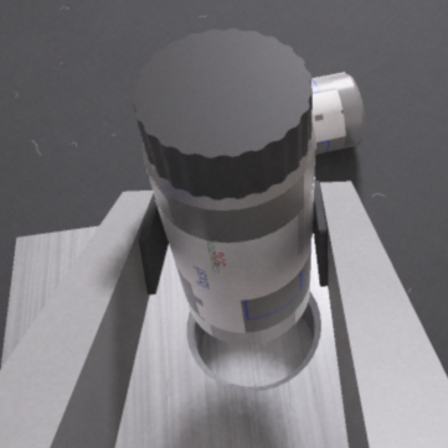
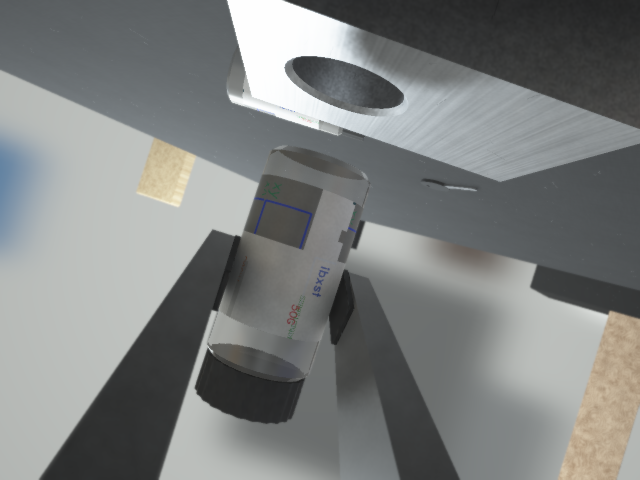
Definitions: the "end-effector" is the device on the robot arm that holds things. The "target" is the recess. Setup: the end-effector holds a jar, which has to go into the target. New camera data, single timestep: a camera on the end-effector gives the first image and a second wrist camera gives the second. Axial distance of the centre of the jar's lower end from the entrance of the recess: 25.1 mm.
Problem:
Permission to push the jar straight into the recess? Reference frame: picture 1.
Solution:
Yes. It's lined up and straight, so push it straight in.
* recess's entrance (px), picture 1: (254, 323)
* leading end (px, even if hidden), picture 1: (248, 289)
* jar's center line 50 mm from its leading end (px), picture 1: (234, 179)
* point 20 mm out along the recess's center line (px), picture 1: (250, 293)
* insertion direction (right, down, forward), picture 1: [0.02, 0.62, 0.79]
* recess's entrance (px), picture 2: (345, 89)
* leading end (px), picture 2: (322, 163)
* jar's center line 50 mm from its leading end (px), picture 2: (272, 315)
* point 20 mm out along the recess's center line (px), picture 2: (326, 148)
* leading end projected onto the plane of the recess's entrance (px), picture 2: (346, 88)
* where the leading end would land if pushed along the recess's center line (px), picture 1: (254, 327)
